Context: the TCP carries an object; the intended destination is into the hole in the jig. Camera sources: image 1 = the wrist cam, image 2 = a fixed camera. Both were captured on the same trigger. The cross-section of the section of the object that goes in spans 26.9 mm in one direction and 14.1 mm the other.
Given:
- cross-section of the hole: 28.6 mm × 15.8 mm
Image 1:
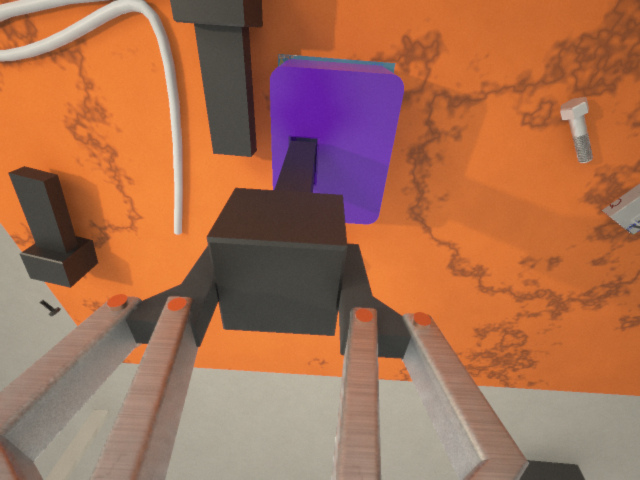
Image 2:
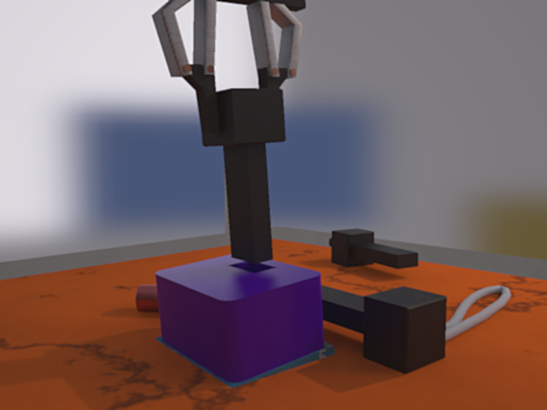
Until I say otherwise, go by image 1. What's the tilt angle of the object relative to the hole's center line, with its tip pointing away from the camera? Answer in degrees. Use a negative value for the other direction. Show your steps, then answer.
Tip at [302, 164]
50 mm back along its center line: [294, 205]
If it were straight, that would be at [294, 205]
The difference has a component of 0.1 px farther from the camera
At about 1.95 px/mm, that's 0.1 / 1.95 = 0.1 mm
Its tail end leans asin(0.1 / 50) = 0° that way
So: 0
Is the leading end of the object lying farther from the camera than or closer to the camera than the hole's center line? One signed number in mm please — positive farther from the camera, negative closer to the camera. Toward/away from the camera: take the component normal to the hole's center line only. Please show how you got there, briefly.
Image 1: tip at [302, 164], hole at [303, 162]
Image 2: tip at [251, 258], hole at [251, 266]
Let g be the gap along the axis, d the offset away from image 1's camera, and s the offset to the right in image 1
s ≈ -0.1 mm
In image 1 it looks 1.3 mm out along the axis: 0.36 g + 0.93 d = 1.3
In image 2 it looks 5.1 mm out along the axis: 0.97 g + 0.22 d - 0.11 s = 5.1
Solving: g = 5.4 mm, d = -0.7 mm
So: -0.7
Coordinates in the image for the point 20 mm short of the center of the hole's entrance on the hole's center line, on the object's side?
[300, 175]
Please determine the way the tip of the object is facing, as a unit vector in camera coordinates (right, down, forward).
[0.02, -0.57, 0.82]
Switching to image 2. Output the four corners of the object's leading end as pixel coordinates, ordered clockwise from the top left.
[231, 257], [248, 253], [273, 259], [255, 263]
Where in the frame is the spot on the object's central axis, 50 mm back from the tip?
[246, 181]
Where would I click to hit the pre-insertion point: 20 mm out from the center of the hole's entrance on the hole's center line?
[249, 236]
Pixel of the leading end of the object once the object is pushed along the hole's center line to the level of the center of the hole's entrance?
[252, 266]
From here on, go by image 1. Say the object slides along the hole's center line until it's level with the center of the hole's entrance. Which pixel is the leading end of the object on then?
[303, 161]
